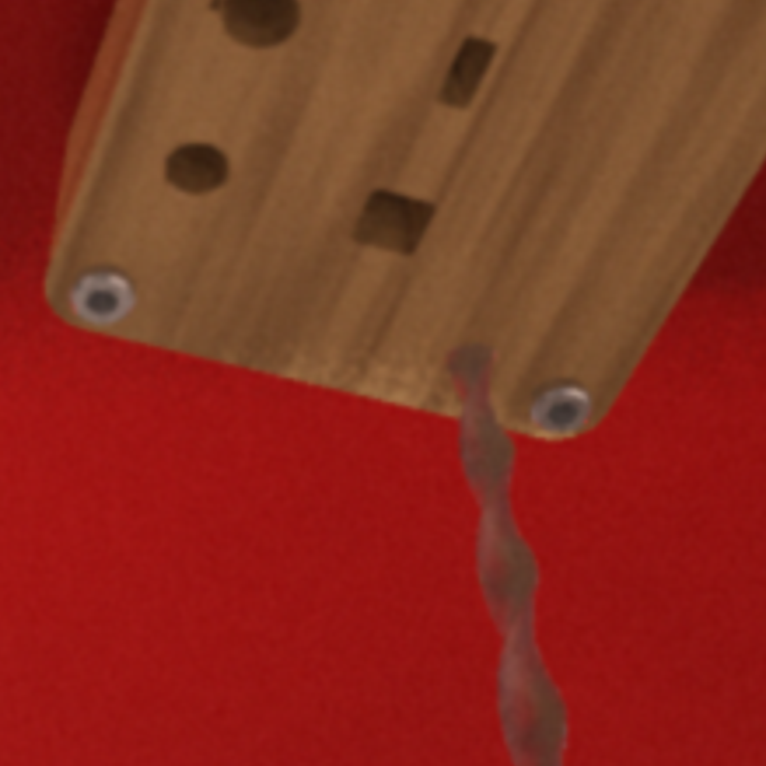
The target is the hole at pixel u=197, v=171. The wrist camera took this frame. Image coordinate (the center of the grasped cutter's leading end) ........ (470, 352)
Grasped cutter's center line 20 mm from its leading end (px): (503, 544)
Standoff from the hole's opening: 12.8 mm
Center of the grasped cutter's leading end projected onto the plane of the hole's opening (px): (450, 251)

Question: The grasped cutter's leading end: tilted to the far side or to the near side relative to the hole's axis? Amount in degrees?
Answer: Far side, 3°

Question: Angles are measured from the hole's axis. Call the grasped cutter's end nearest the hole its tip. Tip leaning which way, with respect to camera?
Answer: Away from the camera.

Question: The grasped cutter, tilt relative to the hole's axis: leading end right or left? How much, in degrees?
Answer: Right, 1°

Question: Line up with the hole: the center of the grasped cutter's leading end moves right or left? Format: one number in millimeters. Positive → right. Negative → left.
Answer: -22.8

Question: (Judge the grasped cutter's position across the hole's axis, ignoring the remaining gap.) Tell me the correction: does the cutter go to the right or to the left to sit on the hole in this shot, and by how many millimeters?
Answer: To the left, 22.8 millimeters

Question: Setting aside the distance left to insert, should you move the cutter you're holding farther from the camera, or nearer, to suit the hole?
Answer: Nearer

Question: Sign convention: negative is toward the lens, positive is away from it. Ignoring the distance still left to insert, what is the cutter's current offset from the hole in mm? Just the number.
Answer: 12.1
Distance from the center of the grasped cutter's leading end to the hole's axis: 25.8 mm
